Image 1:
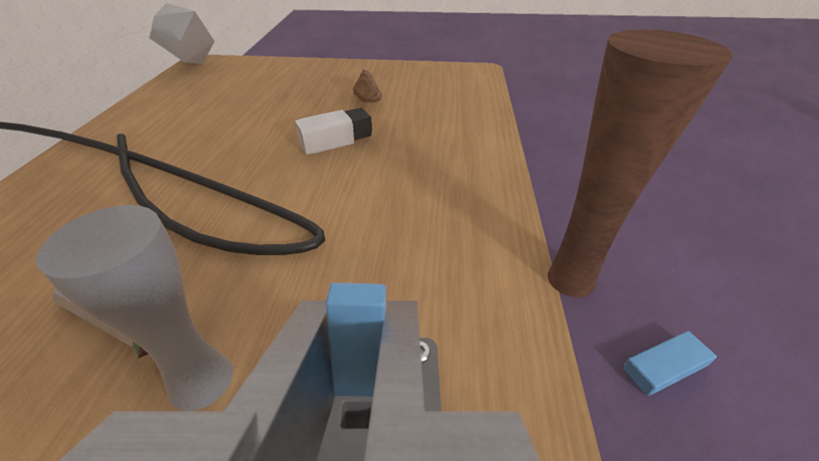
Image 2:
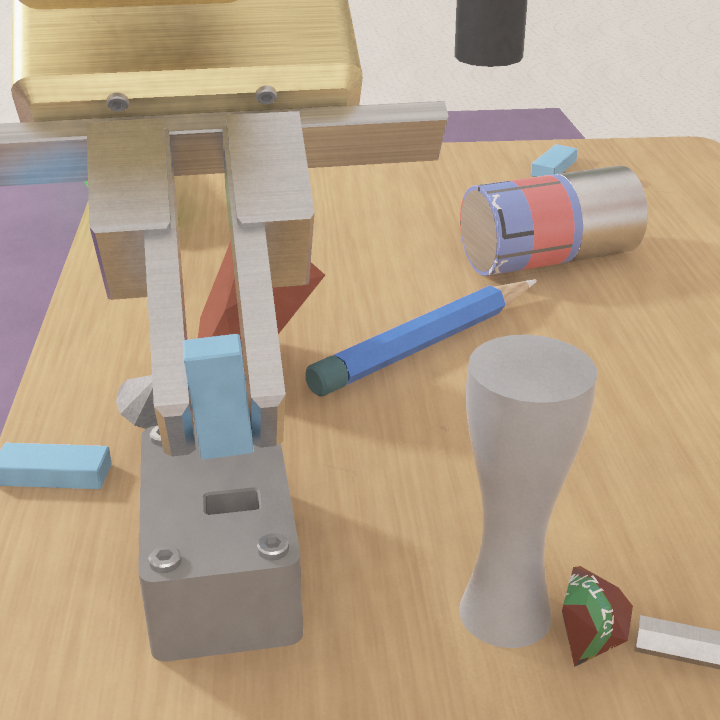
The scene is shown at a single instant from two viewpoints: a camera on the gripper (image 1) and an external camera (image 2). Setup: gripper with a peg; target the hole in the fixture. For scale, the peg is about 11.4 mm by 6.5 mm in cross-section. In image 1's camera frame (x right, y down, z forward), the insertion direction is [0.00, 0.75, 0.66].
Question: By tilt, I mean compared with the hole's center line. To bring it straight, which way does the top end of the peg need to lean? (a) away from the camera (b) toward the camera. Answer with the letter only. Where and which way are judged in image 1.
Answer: b

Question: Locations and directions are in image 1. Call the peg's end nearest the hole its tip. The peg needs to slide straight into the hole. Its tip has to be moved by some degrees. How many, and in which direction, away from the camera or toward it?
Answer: 8.6 degrees, away from the camera.

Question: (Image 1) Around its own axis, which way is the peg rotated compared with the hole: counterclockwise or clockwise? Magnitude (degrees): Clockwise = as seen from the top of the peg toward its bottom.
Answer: 0.0°

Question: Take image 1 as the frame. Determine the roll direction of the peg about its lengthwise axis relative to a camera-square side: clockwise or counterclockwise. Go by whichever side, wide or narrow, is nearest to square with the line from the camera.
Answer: clockwise

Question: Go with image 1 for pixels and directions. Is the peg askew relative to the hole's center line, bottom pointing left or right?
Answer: left
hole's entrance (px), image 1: [363, 414]
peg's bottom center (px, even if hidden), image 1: [359, 385]
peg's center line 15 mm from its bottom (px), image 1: [358, 341]
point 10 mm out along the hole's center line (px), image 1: [360, 396]
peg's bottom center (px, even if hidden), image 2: [226, 446]
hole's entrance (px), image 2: [232, 500]
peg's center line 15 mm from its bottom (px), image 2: [219, 396]
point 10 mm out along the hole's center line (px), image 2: [229, 465]
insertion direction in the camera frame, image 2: [0.00, 0.85, 0.53]
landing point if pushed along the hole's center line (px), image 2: [231, 501]
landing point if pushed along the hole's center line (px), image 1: [364, 413]

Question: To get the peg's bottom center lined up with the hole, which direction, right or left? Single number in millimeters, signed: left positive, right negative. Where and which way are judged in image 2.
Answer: -0.2
